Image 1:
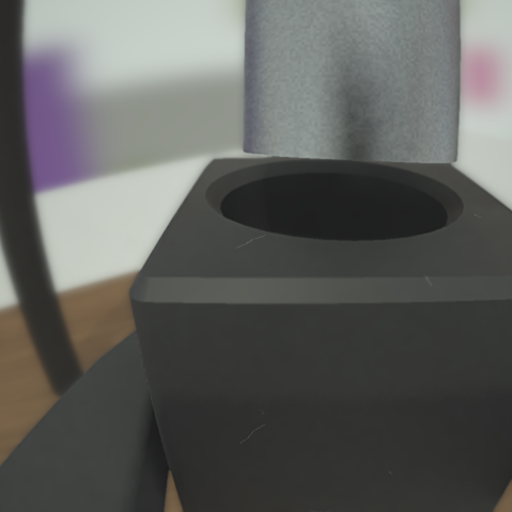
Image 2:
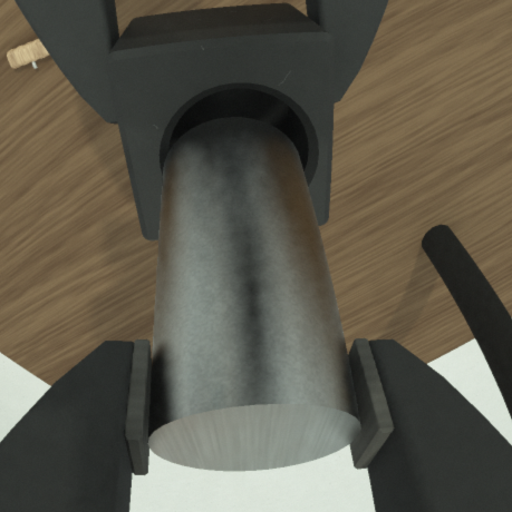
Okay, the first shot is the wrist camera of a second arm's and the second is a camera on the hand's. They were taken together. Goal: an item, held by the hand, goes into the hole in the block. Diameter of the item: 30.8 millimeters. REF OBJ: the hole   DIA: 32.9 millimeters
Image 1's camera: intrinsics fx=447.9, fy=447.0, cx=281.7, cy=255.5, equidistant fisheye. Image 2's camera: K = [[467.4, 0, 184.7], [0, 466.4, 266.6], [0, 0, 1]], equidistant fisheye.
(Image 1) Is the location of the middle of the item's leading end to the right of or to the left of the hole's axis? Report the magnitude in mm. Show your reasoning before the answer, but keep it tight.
Tip at (350,154), hole at (335,189)
Gap along the axis ≈ 4.9 mm
Pushed straight in, it lands at (348,186)
Its miss has a component of 13.3 px right
Scale that way ≈ 6.88 px/mm
Offset = 13.3 / 6.88 = 1.9 mm
Final answer: 1.9 mm right
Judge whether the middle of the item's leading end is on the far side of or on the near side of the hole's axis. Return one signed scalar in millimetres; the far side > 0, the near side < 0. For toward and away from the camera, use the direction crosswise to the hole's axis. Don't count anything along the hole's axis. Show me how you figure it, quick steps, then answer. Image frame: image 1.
Image 1: tip at (350,154), hole at (335,189)
Image 2: tip at (232,175), hole at (240,159)
Let g be the gap along the axis, d the offset away from image 1's camera, and s the offset to the right in image 1
s ≈ 1.9 mm
In image 1 it looks 5.2 mm out along the axis: 0.96 g + 0.29 d = 5.2
In image 2 it looks 3.4 mm out along the axis: 0.46 g + 0.86 d - 0.21 s = 3.4
Solving: g = 4.9 mm, d = 1.8 mm
Final answer: 1.8
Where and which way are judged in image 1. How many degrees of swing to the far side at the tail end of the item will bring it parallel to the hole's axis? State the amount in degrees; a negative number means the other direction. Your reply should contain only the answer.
-10
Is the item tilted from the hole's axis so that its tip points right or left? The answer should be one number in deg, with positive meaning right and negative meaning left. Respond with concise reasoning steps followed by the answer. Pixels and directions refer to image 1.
Tip at (350,154)
20 mm back along its center line: (352,18)
If it were straight, that would be at (354,14)
The difference has a component of 1.2 px left
At about 7.18 px/mm, that's 1.2 / 7.18 = 0.2 mm
Its tail end leans asin(0.2 / 20) = 1° that way, so its tip points right
Final answer: 1
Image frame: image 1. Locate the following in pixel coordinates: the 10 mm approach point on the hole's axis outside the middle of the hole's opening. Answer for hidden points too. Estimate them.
(337,120)
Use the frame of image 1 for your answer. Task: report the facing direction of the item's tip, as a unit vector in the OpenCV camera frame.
[-0.02, 0.96, 0.27]
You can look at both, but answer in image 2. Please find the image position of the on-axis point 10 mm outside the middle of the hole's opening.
(244,180)
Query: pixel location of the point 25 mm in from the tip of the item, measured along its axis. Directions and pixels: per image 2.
(241,261)
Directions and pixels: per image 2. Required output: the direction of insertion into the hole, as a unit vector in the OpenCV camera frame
[0.01, -0.65, 0.76]
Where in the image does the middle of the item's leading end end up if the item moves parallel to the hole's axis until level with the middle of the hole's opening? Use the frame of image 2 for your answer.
(231,165)
